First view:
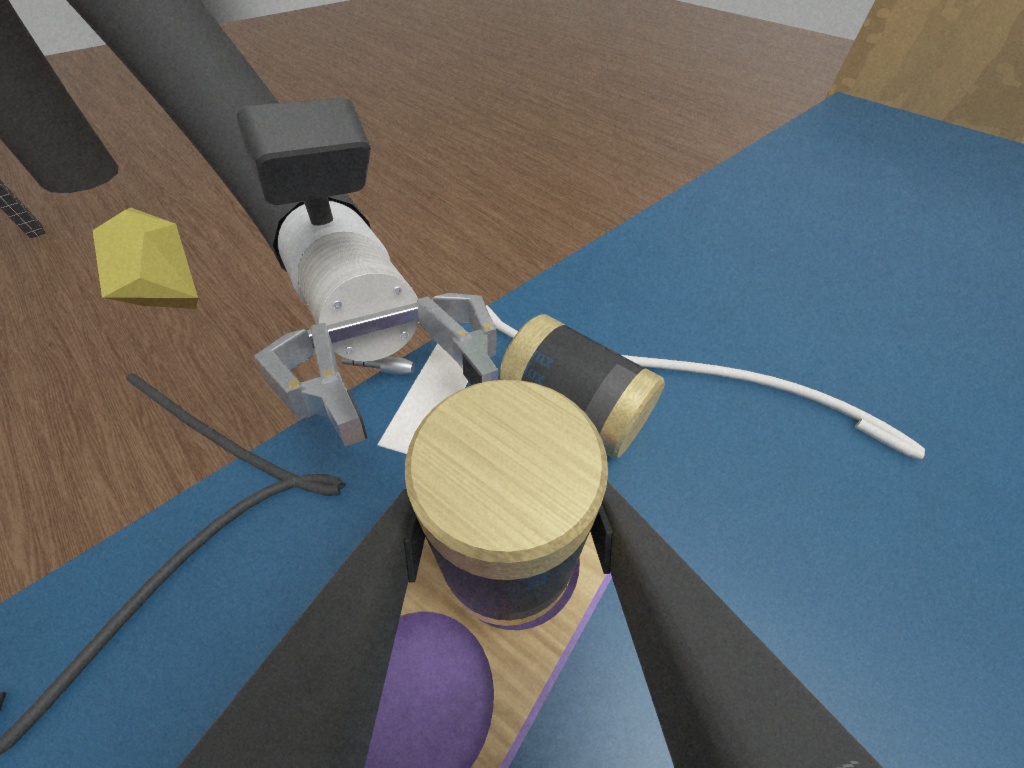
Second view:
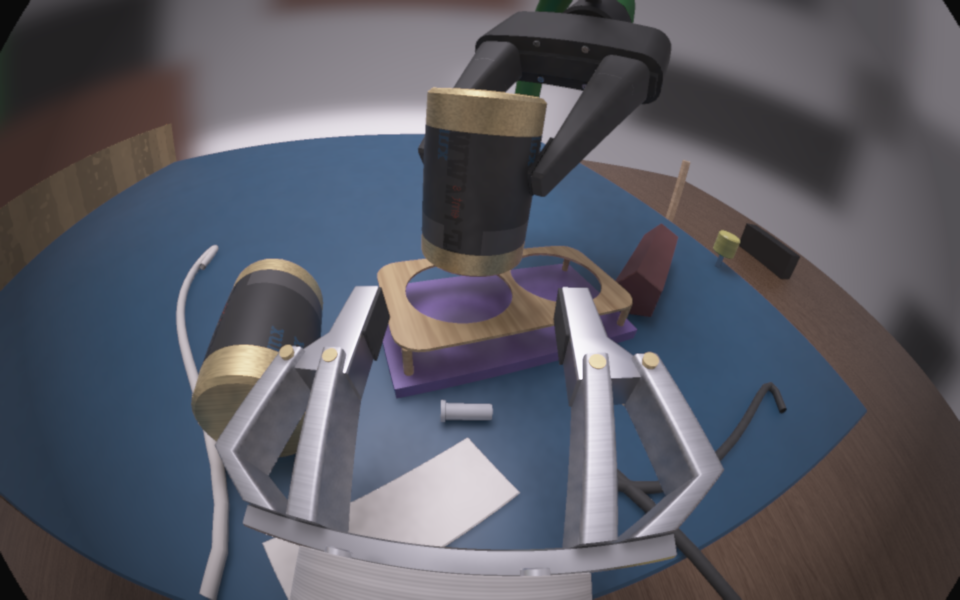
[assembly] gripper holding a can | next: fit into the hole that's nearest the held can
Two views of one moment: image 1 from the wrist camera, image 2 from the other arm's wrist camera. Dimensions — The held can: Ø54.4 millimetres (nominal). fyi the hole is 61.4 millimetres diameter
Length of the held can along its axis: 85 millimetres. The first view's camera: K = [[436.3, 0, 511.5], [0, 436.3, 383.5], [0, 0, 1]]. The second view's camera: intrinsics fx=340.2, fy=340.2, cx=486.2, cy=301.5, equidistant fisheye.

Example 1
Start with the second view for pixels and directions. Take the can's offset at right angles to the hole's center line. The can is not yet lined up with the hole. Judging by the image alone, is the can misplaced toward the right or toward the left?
Toward the right
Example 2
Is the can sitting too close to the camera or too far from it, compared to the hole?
Too far
